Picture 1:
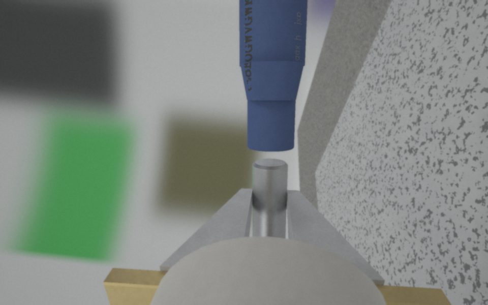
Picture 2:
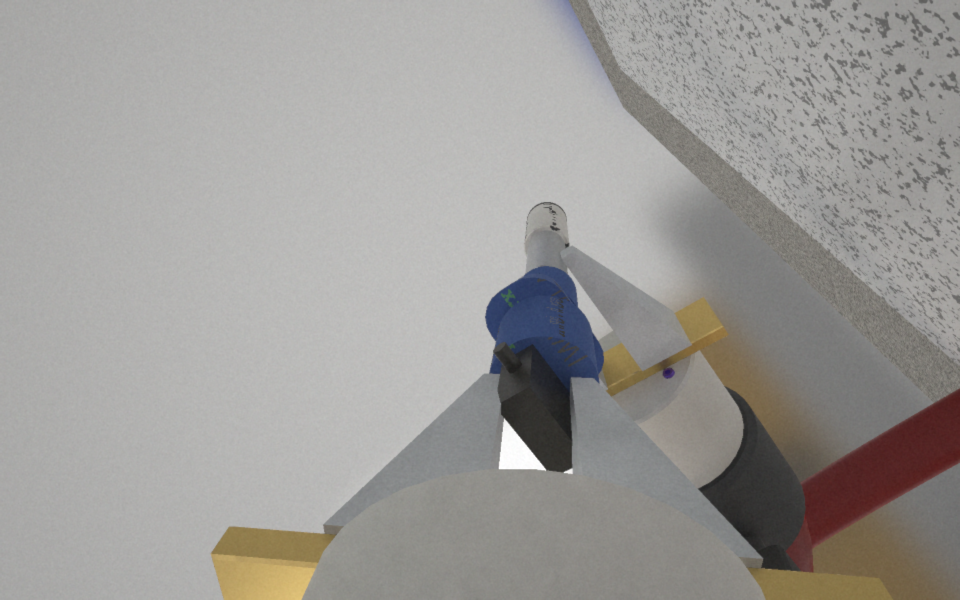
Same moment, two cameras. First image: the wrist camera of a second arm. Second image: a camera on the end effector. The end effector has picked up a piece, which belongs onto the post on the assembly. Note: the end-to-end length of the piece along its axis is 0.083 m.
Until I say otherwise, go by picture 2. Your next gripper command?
It's lined up and straight, so slide it straight on.
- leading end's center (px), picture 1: (270, 147)
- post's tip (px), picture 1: (270, 162)
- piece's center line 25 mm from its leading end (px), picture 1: (271, 92)
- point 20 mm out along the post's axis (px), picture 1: (270, 119)
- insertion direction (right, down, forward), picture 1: [0.00, 0.97, 0.23]
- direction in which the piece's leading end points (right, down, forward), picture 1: [0.00, 0.98, 0.21]
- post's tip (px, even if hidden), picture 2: (546, 286)
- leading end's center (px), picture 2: (546, 294)
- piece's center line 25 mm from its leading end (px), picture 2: (545, 323)
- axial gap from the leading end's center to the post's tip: 7 mm
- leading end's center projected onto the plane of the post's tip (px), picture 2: (546, 286)
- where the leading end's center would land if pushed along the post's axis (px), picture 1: (270, 162)
